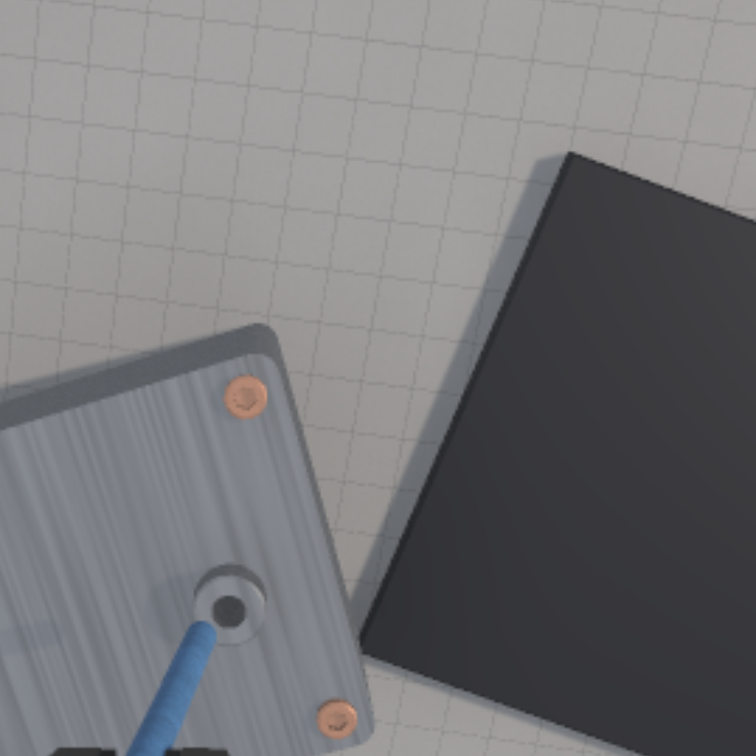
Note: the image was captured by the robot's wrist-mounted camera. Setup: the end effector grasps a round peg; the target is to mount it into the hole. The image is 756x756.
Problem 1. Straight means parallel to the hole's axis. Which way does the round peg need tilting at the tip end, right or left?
Left
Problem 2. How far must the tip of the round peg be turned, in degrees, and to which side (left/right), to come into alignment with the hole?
4.6 degrees, left
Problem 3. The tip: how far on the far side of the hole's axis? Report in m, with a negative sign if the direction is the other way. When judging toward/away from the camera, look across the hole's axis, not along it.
-0.0001
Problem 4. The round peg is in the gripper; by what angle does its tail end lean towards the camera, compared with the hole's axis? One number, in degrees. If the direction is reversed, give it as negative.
+1.2
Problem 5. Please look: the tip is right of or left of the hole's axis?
left
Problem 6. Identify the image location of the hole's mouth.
(228, 612)
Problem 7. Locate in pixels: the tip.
(201, 635)
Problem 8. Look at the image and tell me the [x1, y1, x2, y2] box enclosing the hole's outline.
[211, 595, 246, 628]
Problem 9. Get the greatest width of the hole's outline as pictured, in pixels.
35
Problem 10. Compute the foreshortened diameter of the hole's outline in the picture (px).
33
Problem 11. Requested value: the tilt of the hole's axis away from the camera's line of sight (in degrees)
16.9
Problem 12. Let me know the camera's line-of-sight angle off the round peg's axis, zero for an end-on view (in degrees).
17.6
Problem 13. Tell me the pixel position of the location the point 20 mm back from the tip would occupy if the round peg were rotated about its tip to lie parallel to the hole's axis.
(193, 685)
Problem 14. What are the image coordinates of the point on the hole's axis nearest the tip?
(226, 639)
